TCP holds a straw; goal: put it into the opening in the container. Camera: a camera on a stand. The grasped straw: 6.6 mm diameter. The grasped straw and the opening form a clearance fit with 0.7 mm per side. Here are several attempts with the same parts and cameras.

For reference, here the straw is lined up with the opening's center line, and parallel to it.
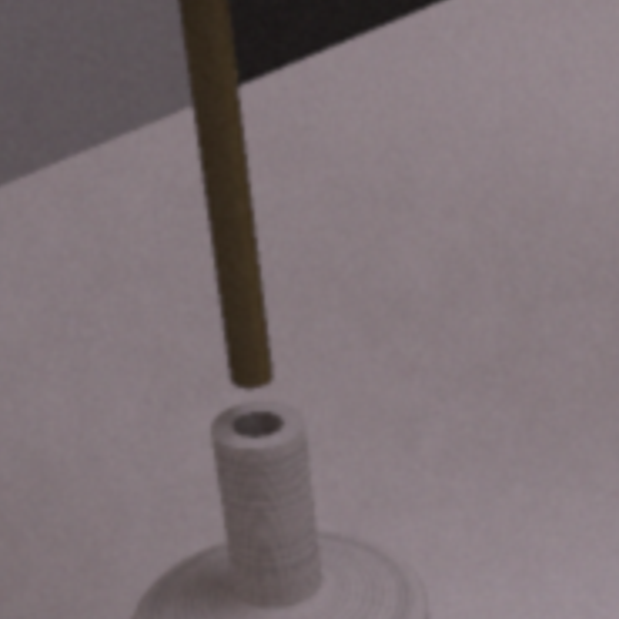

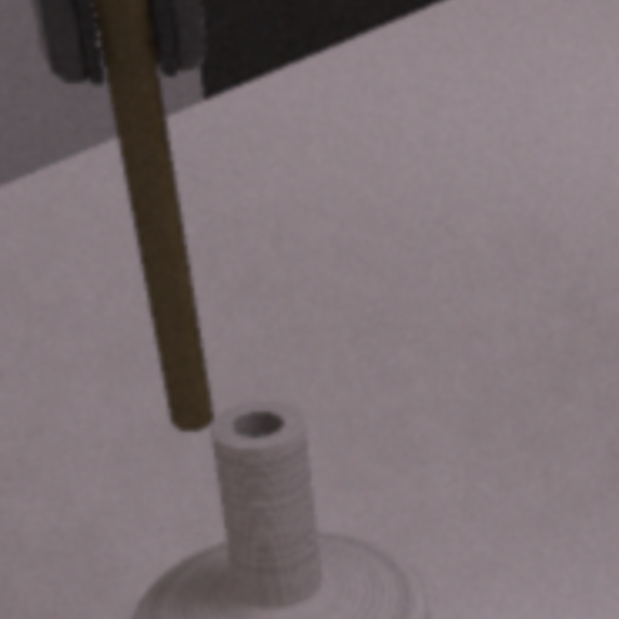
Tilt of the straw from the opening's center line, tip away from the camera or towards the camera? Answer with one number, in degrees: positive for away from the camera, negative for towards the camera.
15

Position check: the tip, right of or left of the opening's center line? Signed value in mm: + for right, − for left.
-10

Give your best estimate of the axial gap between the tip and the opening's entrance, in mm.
2

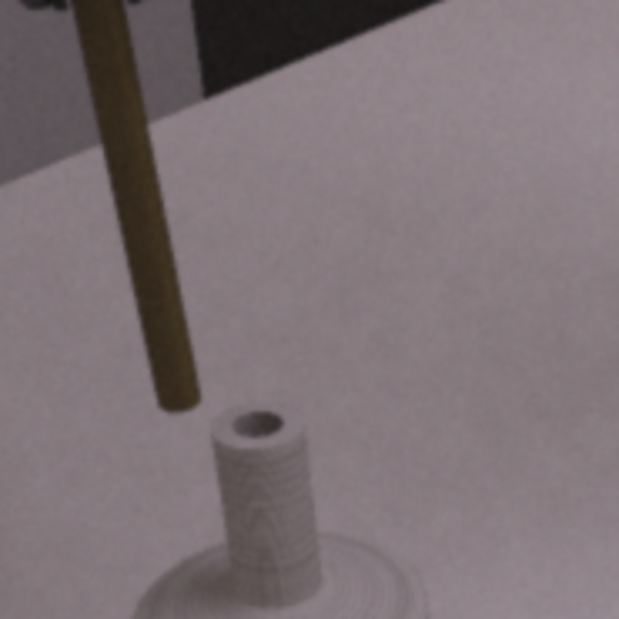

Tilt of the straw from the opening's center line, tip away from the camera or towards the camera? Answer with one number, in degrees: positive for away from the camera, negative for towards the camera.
5

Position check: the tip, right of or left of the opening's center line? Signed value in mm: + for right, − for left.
-11

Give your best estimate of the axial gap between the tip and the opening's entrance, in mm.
8

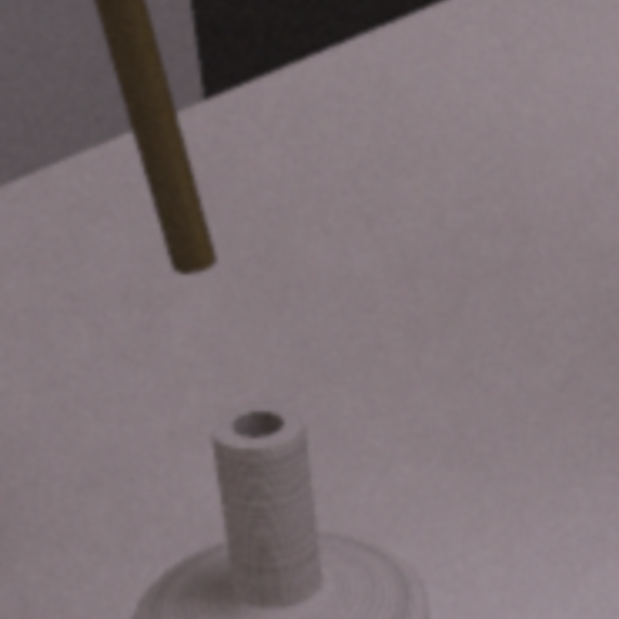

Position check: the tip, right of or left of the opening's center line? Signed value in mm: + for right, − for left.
-6

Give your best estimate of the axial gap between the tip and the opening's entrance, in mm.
28

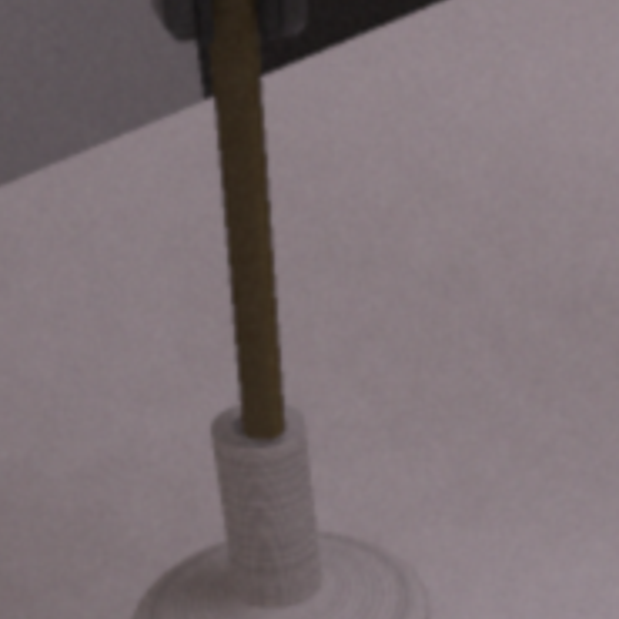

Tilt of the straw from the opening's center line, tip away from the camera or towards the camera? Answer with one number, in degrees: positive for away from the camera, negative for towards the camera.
2

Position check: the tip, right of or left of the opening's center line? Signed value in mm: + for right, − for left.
1

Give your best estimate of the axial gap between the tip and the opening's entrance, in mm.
1

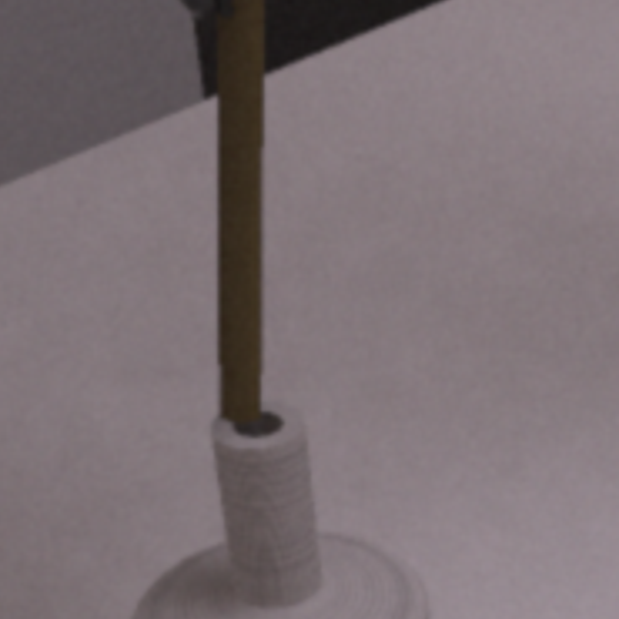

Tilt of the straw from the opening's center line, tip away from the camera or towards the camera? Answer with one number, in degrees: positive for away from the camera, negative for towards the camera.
-7

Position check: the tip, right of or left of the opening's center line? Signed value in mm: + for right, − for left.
-3

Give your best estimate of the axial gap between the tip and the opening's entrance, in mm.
1

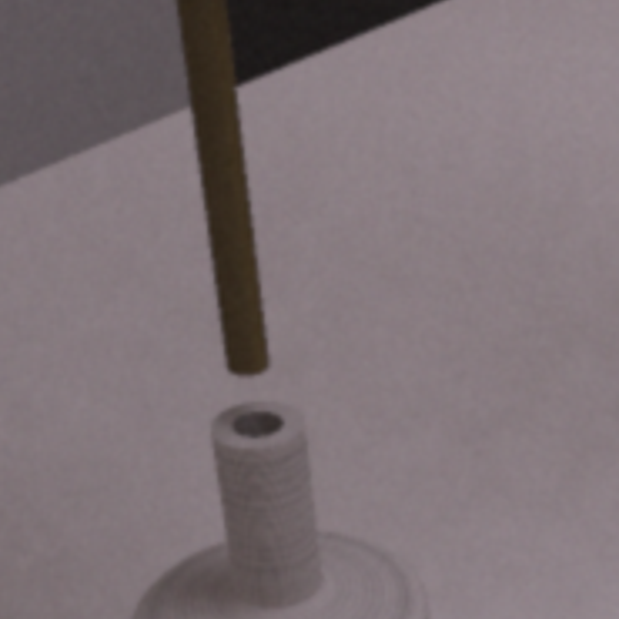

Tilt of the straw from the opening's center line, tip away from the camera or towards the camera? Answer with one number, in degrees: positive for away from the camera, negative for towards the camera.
0

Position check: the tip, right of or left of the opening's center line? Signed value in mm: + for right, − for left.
0

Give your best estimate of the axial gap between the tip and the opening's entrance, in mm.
10

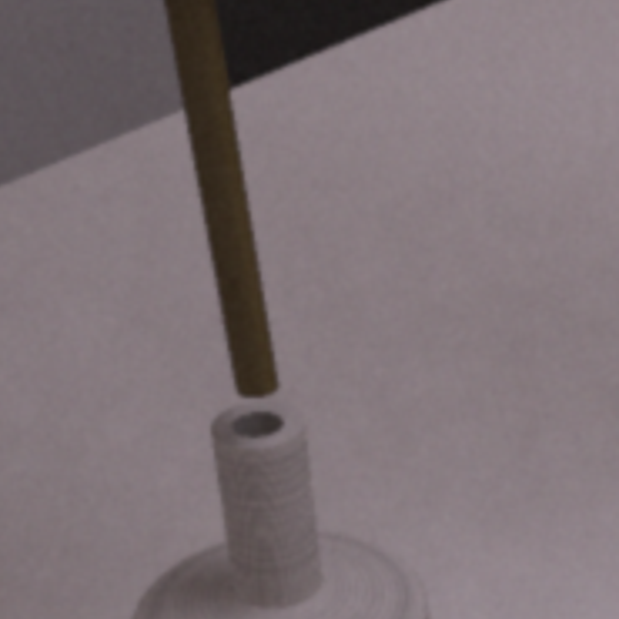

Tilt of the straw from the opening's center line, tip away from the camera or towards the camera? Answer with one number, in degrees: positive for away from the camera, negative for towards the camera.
0

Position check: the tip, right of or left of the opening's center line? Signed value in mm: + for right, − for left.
1

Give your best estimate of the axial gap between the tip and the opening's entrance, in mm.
9
